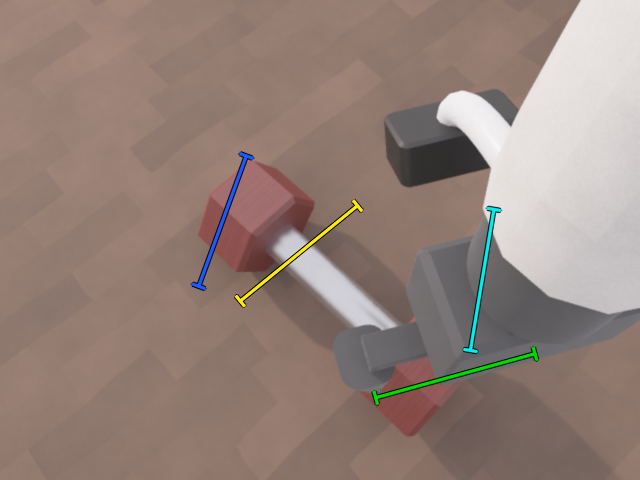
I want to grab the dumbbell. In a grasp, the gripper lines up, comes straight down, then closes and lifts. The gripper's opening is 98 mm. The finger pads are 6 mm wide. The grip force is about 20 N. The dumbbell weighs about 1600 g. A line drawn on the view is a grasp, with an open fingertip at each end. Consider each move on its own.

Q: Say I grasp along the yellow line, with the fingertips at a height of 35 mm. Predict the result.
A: It slips out of the fingers as they lift.

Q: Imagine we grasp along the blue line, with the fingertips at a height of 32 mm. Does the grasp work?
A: No
